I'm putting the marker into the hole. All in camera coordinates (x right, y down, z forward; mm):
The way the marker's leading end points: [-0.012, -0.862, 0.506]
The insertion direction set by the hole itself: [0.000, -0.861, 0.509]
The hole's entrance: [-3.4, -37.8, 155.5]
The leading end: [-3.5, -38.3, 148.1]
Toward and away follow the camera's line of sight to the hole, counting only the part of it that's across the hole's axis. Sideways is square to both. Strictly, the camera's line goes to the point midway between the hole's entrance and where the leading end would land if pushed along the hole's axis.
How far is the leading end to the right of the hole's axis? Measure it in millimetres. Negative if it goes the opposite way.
-0.3

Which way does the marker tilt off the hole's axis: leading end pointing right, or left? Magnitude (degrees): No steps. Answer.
1° left

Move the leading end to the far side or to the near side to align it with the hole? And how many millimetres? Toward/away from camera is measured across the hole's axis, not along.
6.6 mm to the far side
